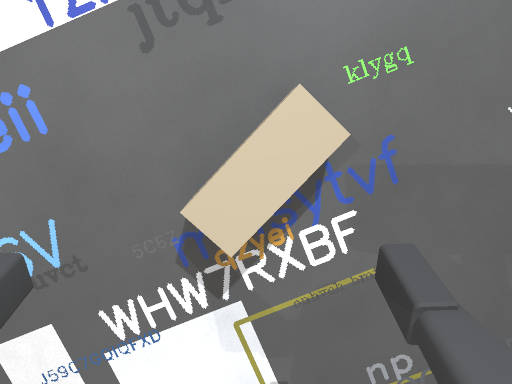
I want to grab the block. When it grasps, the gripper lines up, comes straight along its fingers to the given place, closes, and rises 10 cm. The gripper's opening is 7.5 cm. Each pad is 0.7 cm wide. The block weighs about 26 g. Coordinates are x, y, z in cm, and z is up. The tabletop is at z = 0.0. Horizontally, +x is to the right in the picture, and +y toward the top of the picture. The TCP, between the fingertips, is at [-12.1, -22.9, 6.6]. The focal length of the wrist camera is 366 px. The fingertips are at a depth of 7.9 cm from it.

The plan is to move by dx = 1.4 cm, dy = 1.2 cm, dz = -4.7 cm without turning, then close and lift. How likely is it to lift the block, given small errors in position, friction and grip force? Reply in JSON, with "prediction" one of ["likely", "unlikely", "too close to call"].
{"prediction": "too close to call"}

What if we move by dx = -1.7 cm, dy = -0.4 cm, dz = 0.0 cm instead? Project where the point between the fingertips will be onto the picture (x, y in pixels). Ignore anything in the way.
[126, 284]

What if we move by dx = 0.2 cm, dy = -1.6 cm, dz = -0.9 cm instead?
[217, 311]

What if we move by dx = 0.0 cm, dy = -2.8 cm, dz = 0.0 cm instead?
[207, 382]

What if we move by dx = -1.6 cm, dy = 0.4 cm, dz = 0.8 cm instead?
[115, 265]

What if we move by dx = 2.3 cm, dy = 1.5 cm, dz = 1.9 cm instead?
[333, 224]

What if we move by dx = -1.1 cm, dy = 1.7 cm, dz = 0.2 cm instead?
[145, 189]

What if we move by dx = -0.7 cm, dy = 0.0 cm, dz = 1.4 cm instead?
[155, 296]
